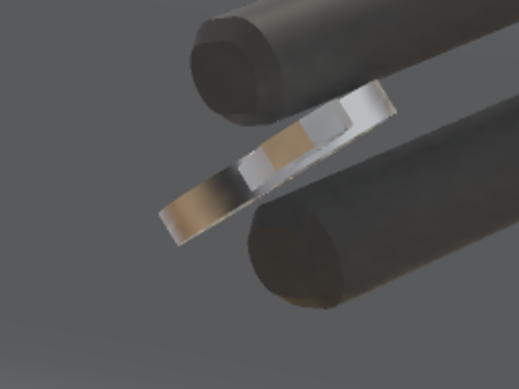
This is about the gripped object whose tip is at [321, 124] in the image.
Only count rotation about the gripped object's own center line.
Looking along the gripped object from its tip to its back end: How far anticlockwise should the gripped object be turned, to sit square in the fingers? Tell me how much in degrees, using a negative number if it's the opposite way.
-13
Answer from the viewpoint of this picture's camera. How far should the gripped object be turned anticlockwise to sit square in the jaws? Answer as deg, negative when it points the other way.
-13
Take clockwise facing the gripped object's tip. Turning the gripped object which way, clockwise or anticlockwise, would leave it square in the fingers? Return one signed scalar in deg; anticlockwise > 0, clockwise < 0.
-13
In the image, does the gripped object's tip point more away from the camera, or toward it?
Toward
